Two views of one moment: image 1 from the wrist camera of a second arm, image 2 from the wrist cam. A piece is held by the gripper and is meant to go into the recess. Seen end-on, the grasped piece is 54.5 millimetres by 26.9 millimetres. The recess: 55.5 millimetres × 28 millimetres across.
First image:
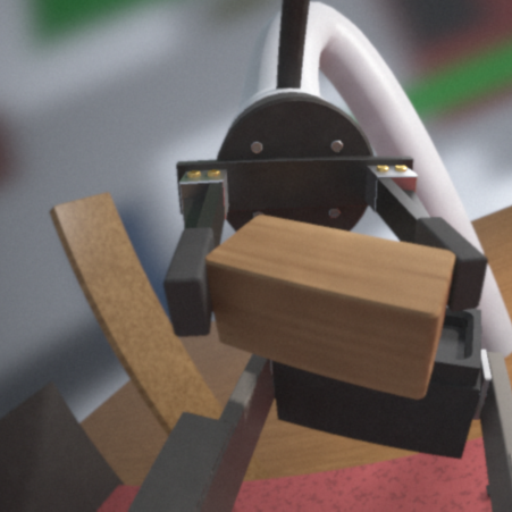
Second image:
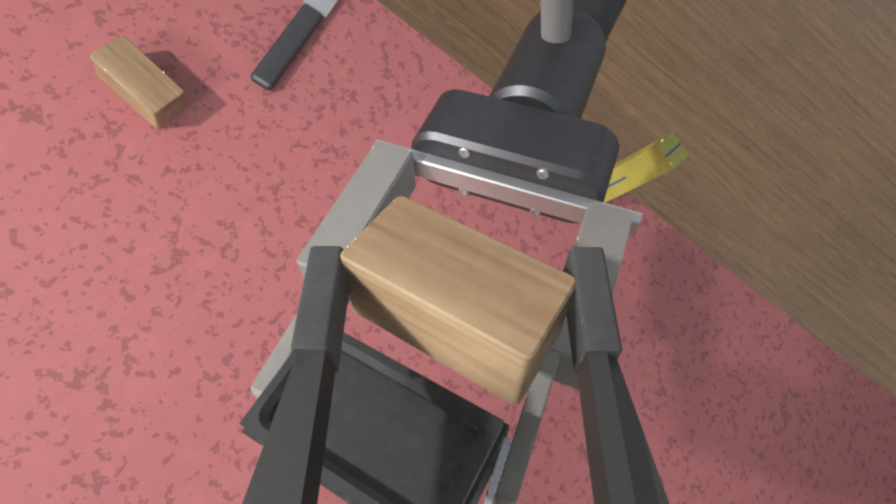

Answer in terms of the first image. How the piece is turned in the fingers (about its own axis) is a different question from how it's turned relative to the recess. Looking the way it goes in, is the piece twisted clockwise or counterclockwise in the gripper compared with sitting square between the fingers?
It's twisted clockwise in the gripper.
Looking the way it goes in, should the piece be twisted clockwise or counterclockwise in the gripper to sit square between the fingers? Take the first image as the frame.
It should be twisted counterclockwise in the gripper.
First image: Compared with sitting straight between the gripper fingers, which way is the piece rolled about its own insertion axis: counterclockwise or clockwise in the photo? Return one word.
clockwise
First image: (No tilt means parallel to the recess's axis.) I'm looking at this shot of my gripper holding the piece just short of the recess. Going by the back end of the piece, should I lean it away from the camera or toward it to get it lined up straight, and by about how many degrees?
Away from the camera, 8.2°
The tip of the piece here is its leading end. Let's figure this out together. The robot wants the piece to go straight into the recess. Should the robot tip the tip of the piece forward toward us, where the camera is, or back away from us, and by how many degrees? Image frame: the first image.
Forward toward us, 8.2 degrees.
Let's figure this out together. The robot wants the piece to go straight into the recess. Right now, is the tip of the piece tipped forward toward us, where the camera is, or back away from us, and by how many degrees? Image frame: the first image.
Back away from us, 8.2 degrees.
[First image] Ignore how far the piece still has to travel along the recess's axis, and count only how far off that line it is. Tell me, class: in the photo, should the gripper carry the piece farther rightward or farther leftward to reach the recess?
It should carry it farther rightward.
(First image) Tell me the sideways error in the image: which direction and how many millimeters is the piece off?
Left, 16 mm
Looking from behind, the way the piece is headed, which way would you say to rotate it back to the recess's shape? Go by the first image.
Counterclockwise.
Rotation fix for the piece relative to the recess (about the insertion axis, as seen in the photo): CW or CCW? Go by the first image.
CCW
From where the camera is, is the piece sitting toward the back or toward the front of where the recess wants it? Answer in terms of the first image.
front
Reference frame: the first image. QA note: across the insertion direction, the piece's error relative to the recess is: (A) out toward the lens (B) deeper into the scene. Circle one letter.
A
